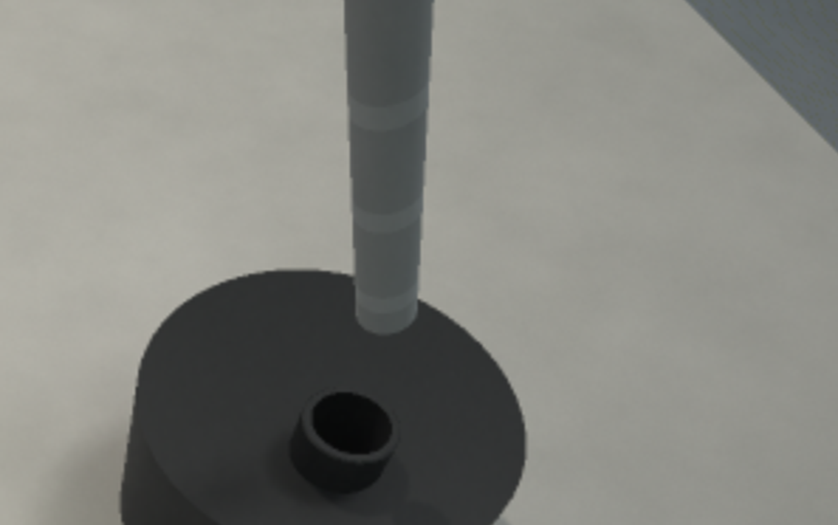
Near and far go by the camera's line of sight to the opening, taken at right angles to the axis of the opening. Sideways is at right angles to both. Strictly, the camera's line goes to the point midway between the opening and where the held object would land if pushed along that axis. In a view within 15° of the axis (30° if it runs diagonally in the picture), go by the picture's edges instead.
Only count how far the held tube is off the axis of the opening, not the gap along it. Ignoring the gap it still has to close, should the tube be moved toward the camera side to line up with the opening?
Yes

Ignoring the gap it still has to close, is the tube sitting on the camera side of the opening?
No

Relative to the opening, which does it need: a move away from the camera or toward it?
toward

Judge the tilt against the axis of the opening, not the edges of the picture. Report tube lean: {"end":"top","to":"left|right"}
{"end":"top","to":"left"}

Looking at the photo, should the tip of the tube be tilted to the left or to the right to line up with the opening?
To the left.

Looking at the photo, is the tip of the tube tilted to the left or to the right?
To the right.

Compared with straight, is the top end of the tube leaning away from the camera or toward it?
Toward

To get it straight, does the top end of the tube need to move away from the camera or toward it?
Away

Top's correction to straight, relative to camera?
14° away from the camera.

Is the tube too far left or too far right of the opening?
left

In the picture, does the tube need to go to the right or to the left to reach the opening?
It needs to go to the right.

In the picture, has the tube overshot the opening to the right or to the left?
It has overshot to the left.
